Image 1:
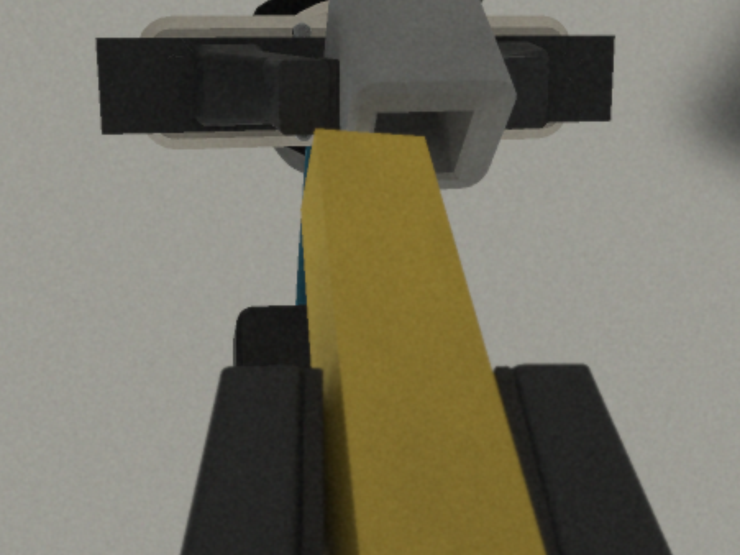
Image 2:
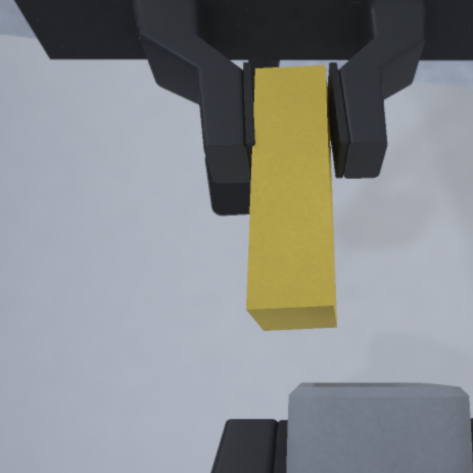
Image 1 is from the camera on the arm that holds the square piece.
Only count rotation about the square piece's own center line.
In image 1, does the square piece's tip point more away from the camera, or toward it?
Away

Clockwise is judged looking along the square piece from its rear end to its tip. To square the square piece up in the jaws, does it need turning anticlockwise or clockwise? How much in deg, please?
Anticlockwise, 7 deg

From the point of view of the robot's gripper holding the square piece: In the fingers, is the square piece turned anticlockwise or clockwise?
Clockwise

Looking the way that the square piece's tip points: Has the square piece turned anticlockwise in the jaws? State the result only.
No
